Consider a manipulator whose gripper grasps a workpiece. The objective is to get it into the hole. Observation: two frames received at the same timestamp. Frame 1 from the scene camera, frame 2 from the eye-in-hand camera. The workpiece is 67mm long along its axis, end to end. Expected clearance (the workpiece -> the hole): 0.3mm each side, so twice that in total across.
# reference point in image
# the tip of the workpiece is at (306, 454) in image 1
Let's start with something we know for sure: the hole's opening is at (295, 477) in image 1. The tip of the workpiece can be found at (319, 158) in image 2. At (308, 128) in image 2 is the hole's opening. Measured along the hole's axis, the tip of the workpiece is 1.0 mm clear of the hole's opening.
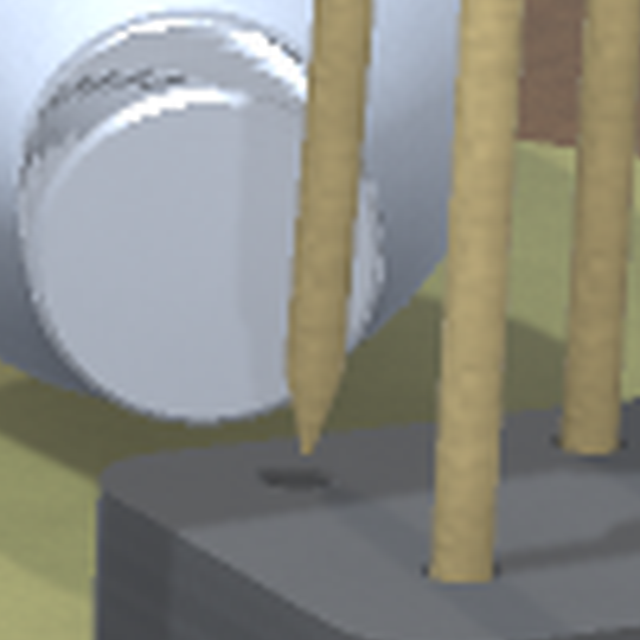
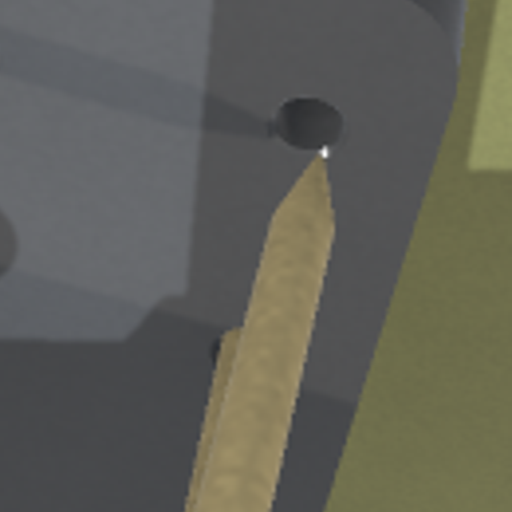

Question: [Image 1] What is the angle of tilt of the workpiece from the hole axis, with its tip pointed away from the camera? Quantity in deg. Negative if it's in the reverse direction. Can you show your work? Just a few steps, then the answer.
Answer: If it were straight, the workpiece would be seen about 74° from end-on
It's seen about 72° from end-on
Its back end leans 74 - 72 = 2° toward the camera, so its tip points away from the camera
Answer: 2
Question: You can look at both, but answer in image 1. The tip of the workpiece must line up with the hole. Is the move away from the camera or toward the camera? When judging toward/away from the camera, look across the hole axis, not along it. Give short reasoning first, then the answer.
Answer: Image 1: tip at (306, 454), hole at (295, 477)
Image 2: tip at (319, 158), hole at (308, 128)
Let g be the gap along the axis, d the offset away from image 1's camera, and s the offset to the right in image 1
s ≈ 0.6 mm
In image 1 it looks 1.5 mm out along the axis: 0.96 g + 0.28 d = 1.5
In image 2 it looks 1.0 mm across the axis (right is positive): 0.85 d - 0.52 s = 1.0
Solving: g = 1.1 mm, d = 1.5 mm
Answer: toward
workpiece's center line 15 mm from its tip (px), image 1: (325, 228)
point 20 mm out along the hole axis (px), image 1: (310, 170)
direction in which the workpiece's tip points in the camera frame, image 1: [-0.12, 0.97, 0.22]
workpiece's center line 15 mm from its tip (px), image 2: (273, 346)
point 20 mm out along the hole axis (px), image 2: (258, 382)
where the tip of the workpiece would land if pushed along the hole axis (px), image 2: (321, 147)
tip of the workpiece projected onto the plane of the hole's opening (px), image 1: (306, 470)
